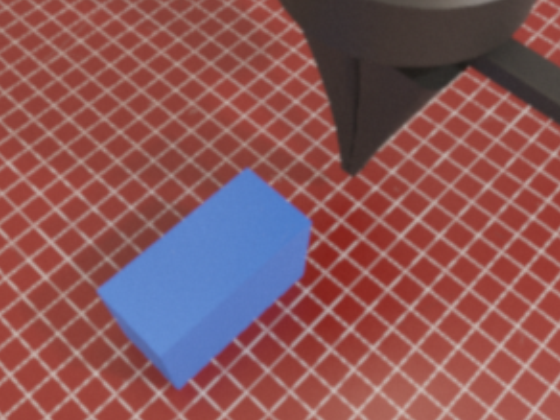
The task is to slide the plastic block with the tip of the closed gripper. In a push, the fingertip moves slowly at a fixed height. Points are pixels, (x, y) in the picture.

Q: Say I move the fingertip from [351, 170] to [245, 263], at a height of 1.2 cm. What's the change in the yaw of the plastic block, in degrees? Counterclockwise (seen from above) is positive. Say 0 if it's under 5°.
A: 0
